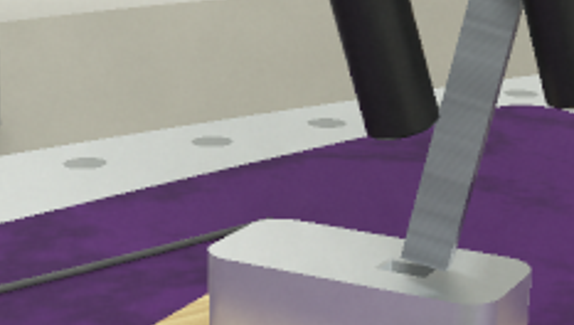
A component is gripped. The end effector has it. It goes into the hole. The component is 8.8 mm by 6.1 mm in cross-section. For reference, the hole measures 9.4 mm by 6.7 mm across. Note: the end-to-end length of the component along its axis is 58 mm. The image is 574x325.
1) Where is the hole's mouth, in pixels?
(407, 267)
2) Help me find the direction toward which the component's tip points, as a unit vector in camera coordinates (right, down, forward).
[-0.26, 0.90, 0.34]
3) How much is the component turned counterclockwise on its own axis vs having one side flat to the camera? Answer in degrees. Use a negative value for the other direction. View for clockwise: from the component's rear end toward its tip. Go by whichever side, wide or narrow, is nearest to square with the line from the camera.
-8
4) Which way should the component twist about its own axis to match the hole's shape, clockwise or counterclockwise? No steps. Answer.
clockwise
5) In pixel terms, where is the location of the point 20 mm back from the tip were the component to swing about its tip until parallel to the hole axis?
(431, 155)
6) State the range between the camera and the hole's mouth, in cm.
26.1 cm
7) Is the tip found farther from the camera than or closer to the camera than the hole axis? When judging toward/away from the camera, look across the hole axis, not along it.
closer
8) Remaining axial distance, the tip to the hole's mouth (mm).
2.3 mm
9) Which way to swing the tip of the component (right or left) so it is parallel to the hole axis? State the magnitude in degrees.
12 deg right
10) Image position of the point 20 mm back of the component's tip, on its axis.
(454, 158)
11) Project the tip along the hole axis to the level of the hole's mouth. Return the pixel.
(426, 272)
